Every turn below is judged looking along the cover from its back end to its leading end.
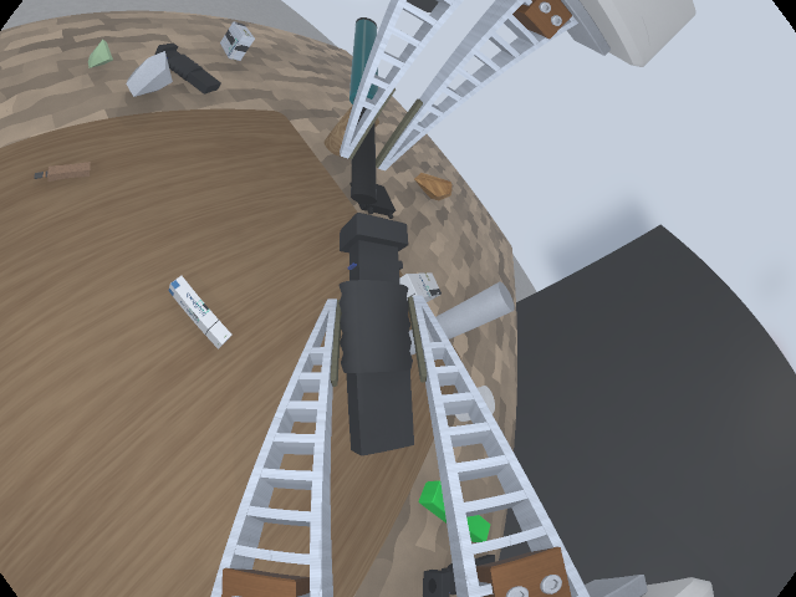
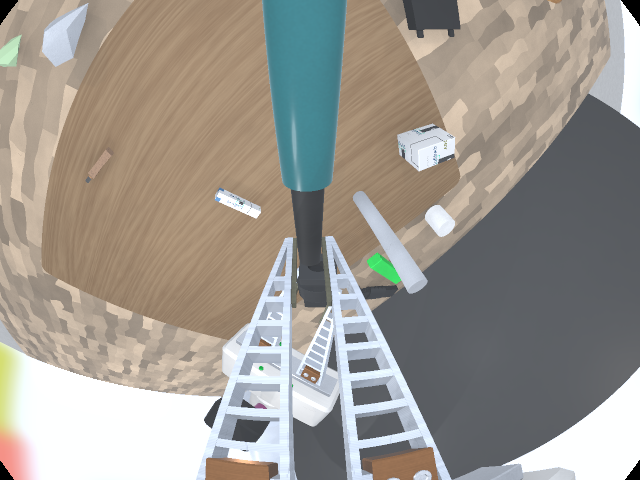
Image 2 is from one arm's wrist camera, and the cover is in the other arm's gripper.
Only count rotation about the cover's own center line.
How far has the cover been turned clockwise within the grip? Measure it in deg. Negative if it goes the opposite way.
+29

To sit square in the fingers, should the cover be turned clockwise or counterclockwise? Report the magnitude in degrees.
Counterclockwise, 29°
